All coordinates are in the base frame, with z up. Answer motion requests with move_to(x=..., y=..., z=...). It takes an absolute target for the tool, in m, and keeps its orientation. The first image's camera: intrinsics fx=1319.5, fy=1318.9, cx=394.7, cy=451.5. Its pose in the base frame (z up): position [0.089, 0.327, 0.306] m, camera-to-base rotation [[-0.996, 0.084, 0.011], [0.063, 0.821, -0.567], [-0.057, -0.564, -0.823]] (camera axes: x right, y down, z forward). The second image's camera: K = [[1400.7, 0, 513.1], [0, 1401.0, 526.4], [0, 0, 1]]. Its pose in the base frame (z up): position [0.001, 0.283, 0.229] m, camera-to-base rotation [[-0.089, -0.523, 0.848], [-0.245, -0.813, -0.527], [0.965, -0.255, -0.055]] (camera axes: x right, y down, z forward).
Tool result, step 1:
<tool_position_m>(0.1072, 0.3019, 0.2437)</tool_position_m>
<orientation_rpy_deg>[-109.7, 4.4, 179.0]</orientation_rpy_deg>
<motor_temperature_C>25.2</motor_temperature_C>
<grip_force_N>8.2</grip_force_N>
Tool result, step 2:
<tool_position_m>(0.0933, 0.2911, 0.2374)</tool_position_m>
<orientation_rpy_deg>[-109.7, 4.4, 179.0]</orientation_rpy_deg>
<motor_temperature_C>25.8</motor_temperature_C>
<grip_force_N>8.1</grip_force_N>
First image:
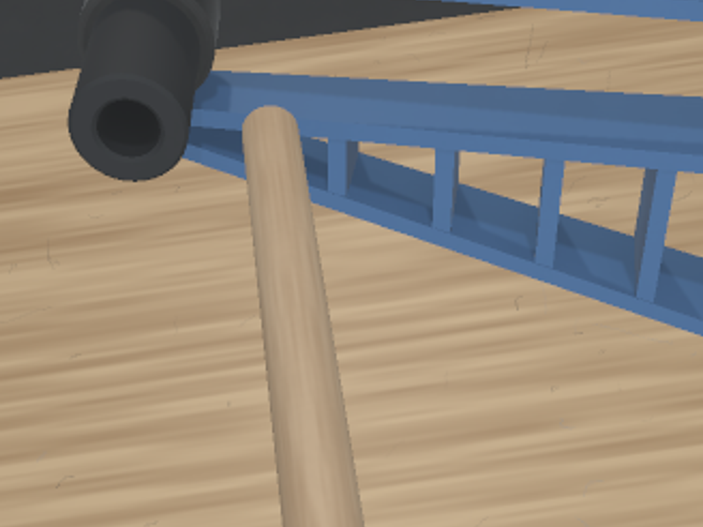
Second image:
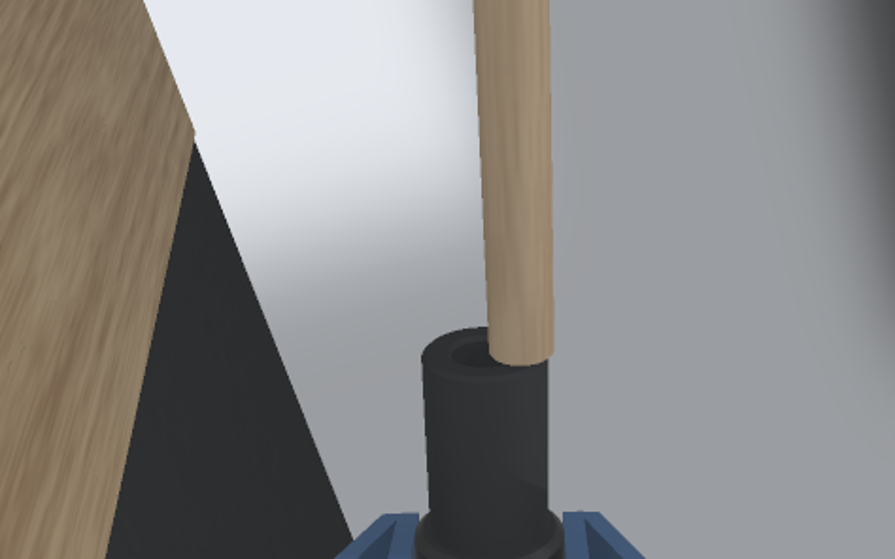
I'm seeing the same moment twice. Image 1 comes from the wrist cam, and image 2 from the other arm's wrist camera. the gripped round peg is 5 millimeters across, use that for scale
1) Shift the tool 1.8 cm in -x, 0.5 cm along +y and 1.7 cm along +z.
move_to(x=0.0753, y=0.2961, z=0.2544)
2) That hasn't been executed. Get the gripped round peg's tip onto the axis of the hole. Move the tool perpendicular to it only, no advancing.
move_to(x=0.1070, y=0.2916, z=0.2355)
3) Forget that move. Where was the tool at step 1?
(0.1072, 0.3019, 0.2437)
